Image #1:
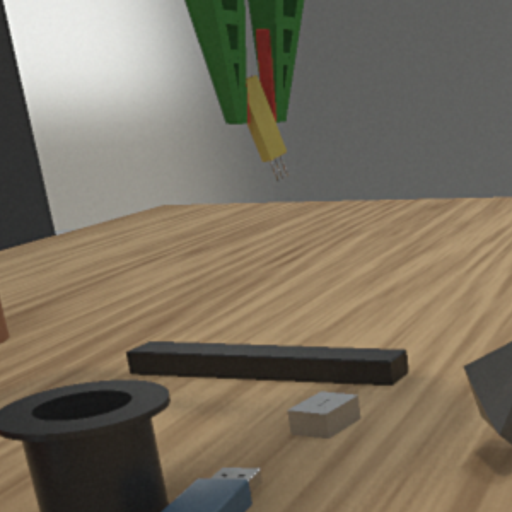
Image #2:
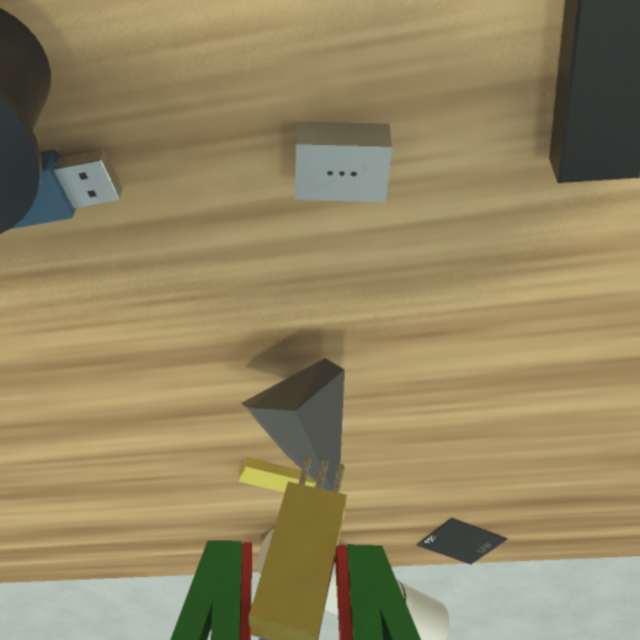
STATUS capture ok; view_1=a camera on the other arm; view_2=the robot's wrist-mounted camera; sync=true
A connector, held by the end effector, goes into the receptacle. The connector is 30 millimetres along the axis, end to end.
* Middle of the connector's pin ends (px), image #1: (283, 178)
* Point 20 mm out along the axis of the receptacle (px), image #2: (343, 235)
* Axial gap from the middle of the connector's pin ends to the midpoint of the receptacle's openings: 74 mm
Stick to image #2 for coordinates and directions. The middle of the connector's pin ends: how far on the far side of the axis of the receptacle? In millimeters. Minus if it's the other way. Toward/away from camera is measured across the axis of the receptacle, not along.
-1
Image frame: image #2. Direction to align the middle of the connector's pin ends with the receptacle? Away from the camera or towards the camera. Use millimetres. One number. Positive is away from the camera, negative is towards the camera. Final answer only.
1
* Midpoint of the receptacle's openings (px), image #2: (341, 174)
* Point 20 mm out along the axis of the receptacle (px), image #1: (315, 345)
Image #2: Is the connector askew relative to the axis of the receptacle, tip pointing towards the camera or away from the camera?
Away
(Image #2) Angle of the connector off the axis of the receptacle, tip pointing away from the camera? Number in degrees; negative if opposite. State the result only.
11
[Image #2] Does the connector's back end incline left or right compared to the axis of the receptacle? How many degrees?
10° left
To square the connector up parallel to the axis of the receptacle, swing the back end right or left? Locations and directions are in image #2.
Right
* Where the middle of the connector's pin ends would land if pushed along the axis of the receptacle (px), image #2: (324, 169)
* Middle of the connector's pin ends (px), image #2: (324, 462)
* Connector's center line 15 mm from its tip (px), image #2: (305, 541)
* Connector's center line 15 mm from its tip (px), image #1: (264, 129)
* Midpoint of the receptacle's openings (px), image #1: (323, 402)
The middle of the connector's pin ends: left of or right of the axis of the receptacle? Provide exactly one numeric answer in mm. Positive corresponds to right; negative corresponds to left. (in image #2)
-4
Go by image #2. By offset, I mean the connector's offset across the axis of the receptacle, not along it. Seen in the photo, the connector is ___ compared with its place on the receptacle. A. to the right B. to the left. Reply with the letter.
B
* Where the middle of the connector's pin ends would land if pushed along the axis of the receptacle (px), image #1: (314, 405)
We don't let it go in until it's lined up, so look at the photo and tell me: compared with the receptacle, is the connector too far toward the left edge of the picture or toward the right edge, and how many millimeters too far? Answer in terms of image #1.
Toward the left edge, 3 mm
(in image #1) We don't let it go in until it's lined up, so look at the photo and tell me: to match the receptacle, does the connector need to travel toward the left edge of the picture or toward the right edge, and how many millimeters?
Toward the right edge, 3 mm
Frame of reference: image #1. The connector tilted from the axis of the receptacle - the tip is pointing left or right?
Right
